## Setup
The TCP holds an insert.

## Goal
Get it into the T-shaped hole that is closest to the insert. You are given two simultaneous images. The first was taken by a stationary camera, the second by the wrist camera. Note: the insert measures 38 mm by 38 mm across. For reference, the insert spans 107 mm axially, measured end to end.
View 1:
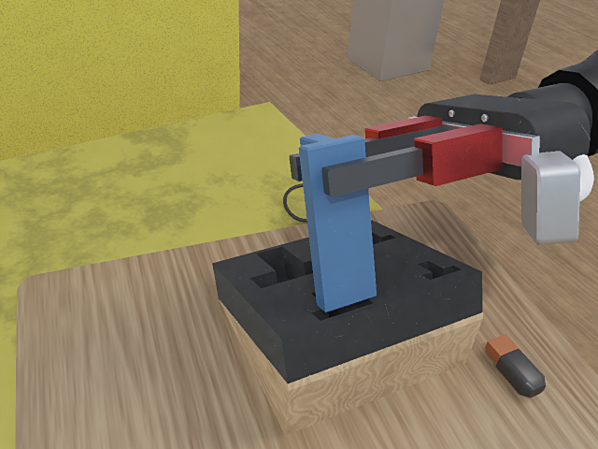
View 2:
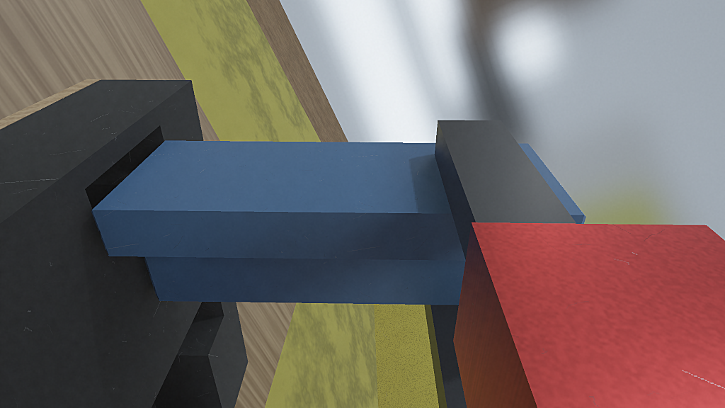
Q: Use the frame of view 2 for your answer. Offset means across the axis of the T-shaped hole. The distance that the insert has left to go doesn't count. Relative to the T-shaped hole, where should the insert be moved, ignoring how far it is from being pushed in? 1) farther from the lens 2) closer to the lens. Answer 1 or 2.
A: 1
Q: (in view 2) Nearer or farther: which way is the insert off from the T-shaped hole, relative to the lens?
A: Nearer
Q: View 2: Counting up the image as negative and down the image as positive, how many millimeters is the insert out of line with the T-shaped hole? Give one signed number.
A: +4 mm
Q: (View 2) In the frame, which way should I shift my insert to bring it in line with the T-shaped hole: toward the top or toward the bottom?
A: top
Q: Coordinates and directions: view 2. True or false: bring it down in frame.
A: False
